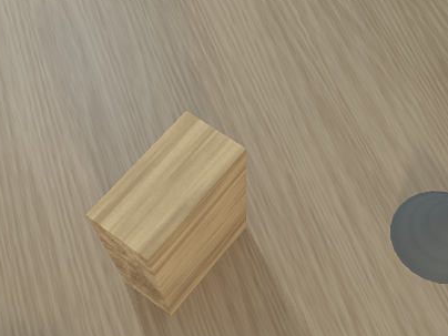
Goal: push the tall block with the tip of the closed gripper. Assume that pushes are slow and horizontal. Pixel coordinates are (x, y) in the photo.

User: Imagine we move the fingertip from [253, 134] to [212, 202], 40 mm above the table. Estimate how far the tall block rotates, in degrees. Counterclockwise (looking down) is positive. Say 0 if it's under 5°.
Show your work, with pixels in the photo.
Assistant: In the photo, it goes mostly down.
The center of mass is at [178, 221]. Projected to the push's height, it's at [175, 209].
The push's line passes right of the center of mass.
Pushing down, right of the center of mass, turns it clockwise.
Answer: -10
